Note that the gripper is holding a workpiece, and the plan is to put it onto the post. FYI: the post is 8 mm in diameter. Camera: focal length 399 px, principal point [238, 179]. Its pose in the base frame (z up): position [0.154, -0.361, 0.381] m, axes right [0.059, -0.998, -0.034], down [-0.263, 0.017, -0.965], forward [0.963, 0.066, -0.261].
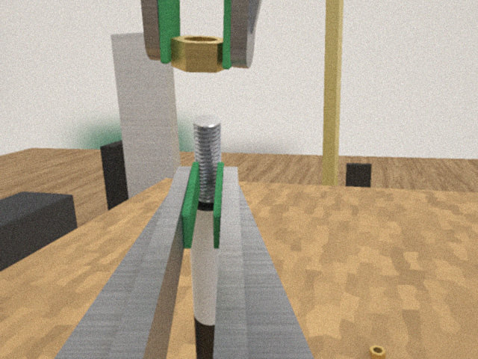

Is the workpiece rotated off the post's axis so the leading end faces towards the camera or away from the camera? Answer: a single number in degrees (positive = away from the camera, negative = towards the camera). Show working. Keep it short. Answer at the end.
If it were straight, the workpiece would be seen about 72° from end-on
It's seen about 79° from end-on
Its back end leans 79 - 72 = 7° away from the camera, so its leading end points towards the camera
Answer: -7
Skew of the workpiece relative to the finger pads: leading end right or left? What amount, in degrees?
0°
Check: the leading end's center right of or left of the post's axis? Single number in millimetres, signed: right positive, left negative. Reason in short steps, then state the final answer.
Leading end at [200, 67], post at [207, 119]
Gap along the axis ≈ 15.0 mm
Pushed straight on, it lands at [202, 121]
Its miss has a component of 4.9 px left
Scale that way ≈ 3.65 px/mm
Offset = 4.9 / 3.65 = 1.3 mm
Answer: -1.3
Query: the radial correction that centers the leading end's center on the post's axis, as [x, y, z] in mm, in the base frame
[1.3, -1.2, 0.3]
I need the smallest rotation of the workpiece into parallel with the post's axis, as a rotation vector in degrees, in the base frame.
[-1, -7, -1]
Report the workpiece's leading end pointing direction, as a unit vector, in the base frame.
[0.20, 0.09, -0.98]
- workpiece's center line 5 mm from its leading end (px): [200, 46]
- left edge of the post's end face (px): [193, 120]
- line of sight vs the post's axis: 65°
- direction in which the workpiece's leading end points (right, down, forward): [-0.04, 0.89, 0.45]
